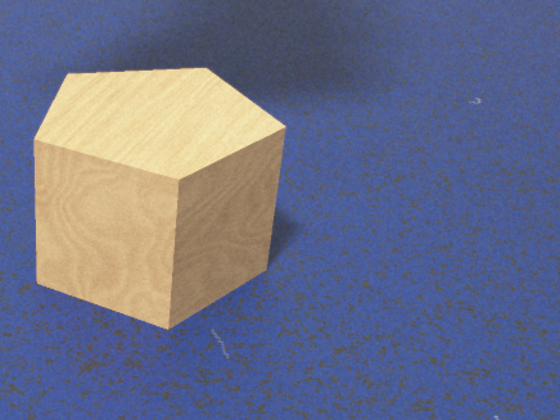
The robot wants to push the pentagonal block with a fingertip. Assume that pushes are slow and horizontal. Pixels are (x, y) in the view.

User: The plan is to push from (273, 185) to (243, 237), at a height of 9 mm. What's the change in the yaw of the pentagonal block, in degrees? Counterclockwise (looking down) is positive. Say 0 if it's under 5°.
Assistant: -25
